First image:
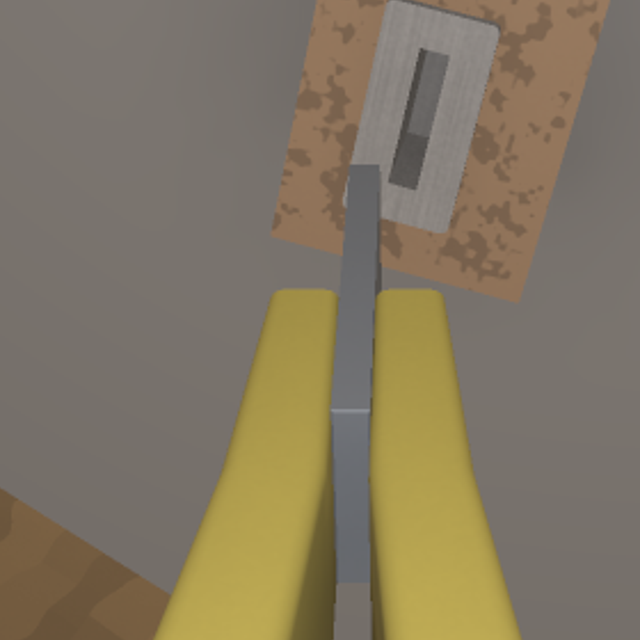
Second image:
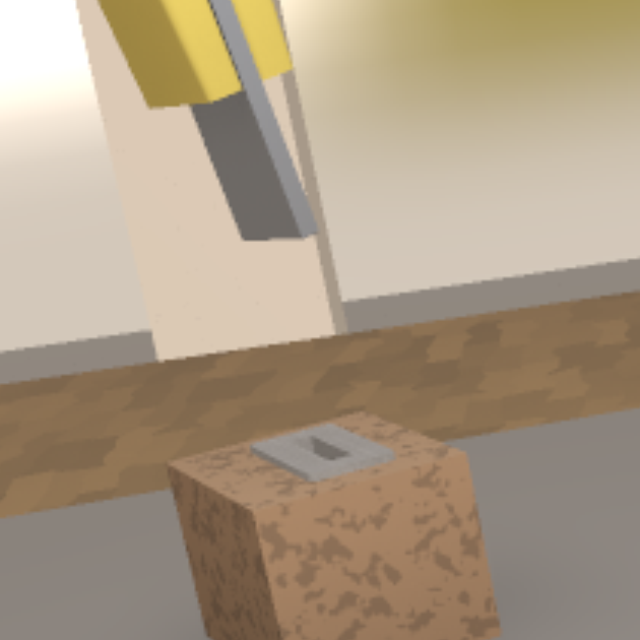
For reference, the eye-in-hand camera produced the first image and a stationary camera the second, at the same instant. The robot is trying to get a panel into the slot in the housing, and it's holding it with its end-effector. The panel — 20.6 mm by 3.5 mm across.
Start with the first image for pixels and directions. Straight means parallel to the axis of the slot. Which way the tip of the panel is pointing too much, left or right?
It points too much to the left.
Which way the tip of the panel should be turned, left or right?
It should be turned to the right.
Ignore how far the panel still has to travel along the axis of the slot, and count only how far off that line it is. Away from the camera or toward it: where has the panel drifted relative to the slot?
Toward it
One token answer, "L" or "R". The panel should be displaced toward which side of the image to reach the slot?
R
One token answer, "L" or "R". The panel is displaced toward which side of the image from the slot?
L
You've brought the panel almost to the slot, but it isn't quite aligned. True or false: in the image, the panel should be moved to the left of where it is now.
False
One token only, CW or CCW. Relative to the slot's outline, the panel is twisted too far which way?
CCW
